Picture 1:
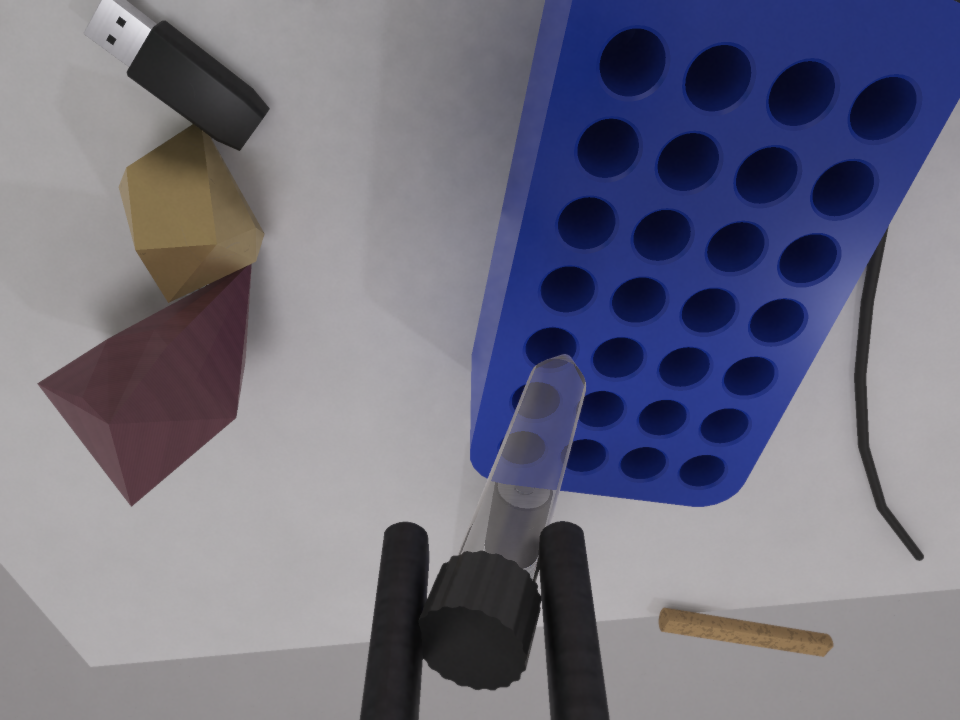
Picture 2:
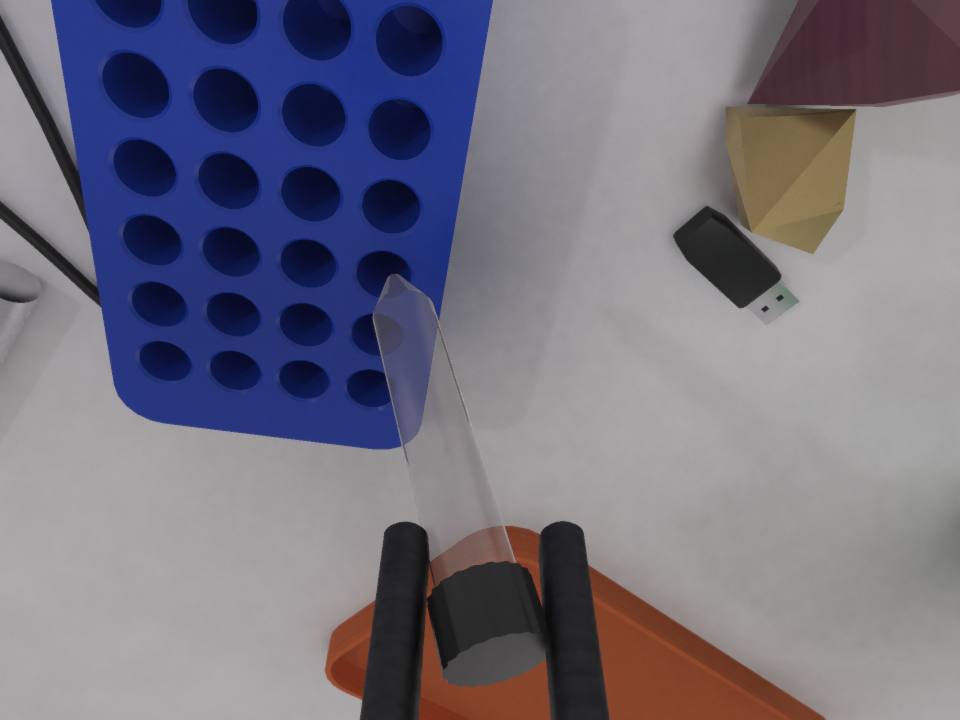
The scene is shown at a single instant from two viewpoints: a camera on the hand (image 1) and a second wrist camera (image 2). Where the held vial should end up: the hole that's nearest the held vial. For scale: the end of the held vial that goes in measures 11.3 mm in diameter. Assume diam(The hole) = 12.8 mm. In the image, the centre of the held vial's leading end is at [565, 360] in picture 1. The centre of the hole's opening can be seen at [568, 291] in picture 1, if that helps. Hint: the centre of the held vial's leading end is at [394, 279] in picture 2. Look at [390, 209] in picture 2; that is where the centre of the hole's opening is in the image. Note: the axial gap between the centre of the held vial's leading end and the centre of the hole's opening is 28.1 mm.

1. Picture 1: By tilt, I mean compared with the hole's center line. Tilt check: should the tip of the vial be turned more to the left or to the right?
left

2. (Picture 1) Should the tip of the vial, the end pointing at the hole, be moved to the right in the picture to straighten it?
No

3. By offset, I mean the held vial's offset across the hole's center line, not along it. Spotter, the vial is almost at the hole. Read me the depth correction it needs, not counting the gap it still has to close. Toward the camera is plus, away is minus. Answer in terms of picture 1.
-2 mm

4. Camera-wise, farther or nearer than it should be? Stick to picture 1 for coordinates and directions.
Nearer

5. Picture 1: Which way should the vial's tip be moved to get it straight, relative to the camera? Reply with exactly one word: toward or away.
toward

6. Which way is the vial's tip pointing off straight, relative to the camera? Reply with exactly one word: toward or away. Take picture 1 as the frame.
away

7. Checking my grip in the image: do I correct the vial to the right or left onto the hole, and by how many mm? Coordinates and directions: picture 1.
Right, 3 mm

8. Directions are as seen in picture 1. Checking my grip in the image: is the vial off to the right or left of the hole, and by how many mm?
Left, 3 mm
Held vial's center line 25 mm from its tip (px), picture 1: [543, 425]
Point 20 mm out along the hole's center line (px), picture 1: [576, 340]
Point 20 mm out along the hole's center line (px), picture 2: [381, 254]
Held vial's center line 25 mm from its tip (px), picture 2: [419, 372]
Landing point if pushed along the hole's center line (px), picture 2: [406, 213]
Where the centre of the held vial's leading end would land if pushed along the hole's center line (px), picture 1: [554, 288]

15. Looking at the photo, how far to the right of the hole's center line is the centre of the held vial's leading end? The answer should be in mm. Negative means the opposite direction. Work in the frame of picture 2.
3

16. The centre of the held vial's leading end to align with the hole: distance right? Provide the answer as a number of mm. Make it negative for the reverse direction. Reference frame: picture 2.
-3

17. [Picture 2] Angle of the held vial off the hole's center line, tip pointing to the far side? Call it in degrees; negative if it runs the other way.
-5
